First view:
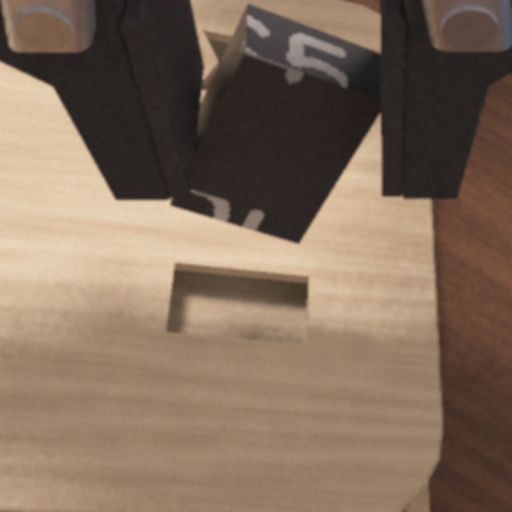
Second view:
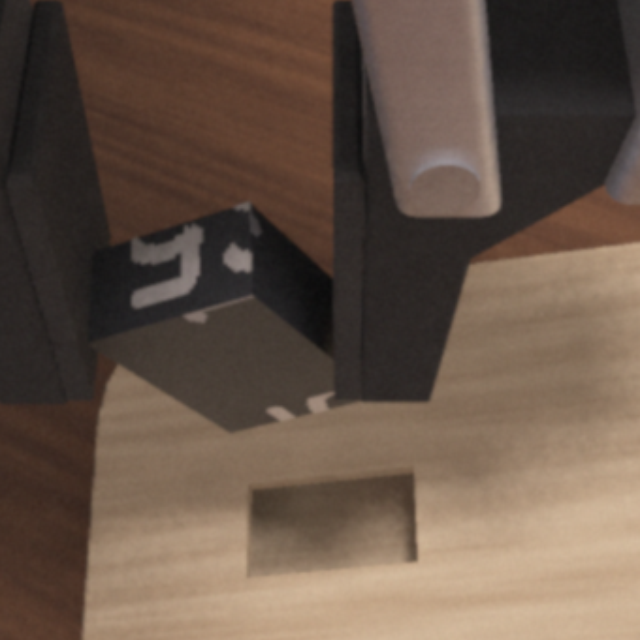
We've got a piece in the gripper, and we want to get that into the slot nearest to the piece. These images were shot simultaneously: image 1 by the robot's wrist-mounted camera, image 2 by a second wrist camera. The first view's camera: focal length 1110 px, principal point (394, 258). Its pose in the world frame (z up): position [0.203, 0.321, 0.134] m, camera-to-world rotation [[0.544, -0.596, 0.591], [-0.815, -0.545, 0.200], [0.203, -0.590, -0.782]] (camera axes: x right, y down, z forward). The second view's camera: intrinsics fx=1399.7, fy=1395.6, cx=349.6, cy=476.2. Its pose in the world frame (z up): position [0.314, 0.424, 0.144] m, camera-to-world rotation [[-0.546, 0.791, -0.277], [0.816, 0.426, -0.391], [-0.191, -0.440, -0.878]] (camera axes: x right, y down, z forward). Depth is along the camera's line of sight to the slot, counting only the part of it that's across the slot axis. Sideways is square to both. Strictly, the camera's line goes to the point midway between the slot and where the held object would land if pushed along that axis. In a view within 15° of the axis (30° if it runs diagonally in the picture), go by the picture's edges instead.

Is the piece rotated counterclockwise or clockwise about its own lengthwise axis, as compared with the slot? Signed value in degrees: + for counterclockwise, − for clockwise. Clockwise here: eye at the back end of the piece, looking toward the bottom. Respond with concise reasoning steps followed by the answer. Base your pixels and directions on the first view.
Across its bottom, its midline runs from (172, 180) to (298, 219)
Matched to the slot, that would run from (172, 180) to (298, 219)
So it's rolled about 0°
Final answer: 0
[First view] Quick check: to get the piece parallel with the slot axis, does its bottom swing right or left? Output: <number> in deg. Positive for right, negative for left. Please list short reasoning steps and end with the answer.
Bottom at (237, 200)
20 mm back along its center line: (306, 73)
If it were straight, that would be at (255, 76)
The difference has a component of 50.2 px right
At about 9.81 px/mm, that's 50.2 / 9.81 = 5.1 mm
Its back end leans asin(5.1 / 20) = 15° that way, so its bottom points left
Final answer: 15
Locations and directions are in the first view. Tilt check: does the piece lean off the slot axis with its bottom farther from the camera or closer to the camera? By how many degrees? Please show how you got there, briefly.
If it were straight, the piece would be seen about 40° from end-on
It's seen about 49° from end-on
Its back end leans 49 - 40 = 9° farther from the camera, so its bottom points closer to the camera
Final answer: Closer, 9°
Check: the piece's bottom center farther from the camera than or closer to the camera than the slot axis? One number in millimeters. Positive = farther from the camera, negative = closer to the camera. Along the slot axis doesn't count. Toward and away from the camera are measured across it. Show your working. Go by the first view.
The first view: bottom at (237, 200), slot at (240, 303)
The second view: bottom at (301, 375), slot at (330, 521)
Let g be the gap along the axis, d the offset away from the first view's camera, and s the offset to the right in the first view
s ≈ -2.3 mm
In the first view it looks 11.7 mm out along the axis: 0.57 g + 0.82 d + 0.01 s = 11.7
In the second view it looks 13.4 mm out along the axis: 0.46 g - 0.8 d + 0.4 s = 13.4
Solving: g = 25.3 mm, d = -3.3 mm
Final answer: -3.3
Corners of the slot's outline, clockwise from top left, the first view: (174, 262), (309, 276), (307, 345), (165, 332)
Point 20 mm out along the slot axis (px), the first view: (255, 211)
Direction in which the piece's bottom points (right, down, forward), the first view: [-0.45, 0.63, 0.63]
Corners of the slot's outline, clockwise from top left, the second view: (248, 483), (414, 466), (418, 562), (246, 577)
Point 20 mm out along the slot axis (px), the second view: (288, 435)
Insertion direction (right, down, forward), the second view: [0.19, 0.44, 0.88]
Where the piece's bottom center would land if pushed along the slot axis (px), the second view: (353, 492)
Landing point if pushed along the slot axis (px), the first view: (219, 321)
